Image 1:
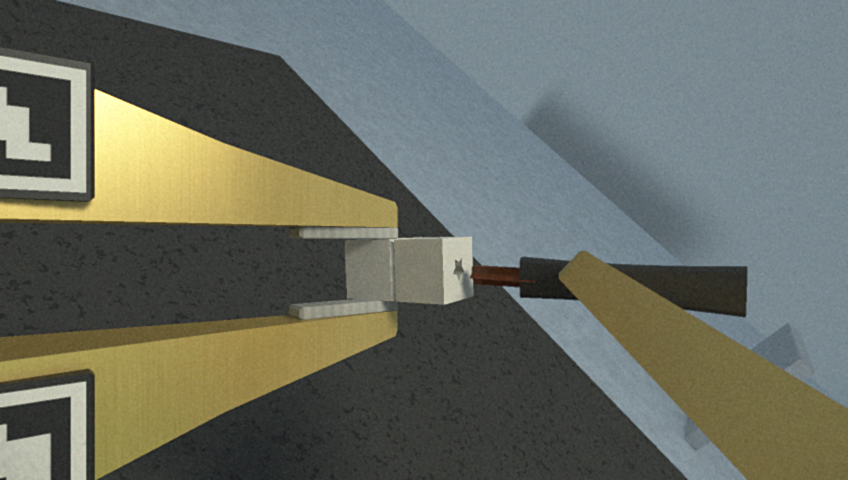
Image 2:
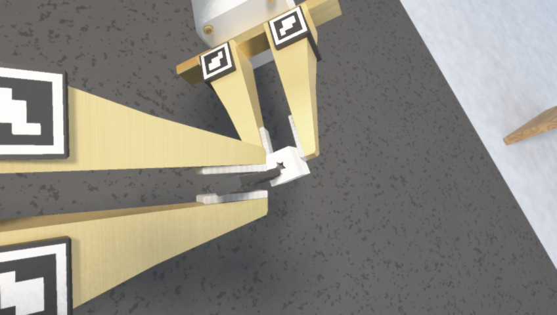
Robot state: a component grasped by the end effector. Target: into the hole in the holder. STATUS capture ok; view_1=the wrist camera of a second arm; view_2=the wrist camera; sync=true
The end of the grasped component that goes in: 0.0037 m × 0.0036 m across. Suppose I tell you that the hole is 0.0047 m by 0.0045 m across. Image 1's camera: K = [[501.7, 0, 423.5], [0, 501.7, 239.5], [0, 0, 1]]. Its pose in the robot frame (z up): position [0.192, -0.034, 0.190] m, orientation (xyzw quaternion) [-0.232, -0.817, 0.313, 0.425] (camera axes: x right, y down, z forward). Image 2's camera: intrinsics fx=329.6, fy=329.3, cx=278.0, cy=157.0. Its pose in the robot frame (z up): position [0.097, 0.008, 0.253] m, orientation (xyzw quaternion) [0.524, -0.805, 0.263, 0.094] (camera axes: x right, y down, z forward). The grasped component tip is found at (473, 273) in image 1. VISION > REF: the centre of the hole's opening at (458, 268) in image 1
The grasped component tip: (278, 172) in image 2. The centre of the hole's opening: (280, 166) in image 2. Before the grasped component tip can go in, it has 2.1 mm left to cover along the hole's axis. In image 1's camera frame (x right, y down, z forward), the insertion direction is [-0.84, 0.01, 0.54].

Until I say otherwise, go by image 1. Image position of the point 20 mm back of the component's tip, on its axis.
(580, 280)

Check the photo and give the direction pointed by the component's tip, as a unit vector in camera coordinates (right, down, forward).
[-0.86, -0.03, 0.51]

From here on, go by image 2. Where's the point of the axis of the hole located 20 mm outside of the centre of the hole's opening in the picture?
(264, 167)

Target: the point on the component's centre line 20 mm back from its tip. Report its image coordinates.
(260, 177)

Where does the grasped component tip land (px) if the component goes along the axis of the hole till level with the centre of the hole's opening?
(279, 172)

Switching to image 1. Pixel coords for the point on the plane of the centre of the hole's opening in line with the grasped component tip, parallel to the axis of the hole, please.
(463, 273)

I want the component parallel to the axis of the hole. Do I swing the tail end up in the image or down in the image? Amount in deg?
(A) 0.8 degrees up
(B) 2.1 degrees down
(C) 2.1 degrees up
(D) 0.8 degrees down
C

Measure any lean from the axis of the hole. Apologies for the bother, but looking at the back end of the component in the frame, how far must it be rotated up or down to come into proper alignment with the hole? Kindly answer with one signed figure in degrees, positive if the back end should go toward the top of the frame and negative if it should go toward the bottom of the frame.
+2.1°

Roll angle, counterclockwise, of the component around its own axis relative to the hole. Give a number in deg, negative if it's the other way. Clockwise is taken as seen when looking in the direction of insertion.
+1.0

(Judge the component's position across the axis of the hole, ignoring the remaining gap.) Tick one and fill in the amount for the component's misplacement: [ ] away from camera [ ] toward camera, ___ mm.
Away from camera, 2.1 mm

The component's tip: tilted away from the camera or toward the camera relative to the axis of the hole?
toward

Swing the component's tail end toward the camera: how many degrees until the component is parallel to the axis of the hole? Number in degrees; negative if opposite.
+1.8

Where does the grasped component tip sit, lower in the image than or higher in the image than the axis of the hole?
lower

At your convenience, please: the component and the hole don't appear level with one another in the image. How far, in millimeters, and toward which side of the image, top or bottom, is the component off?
Toward the bottom, 0.9 mm

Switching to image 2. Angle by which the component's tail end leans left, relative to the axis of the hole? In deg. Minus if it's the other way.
+1.5

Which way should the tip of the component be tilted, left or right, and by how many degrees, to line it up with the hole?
Left, 1.5 degrees
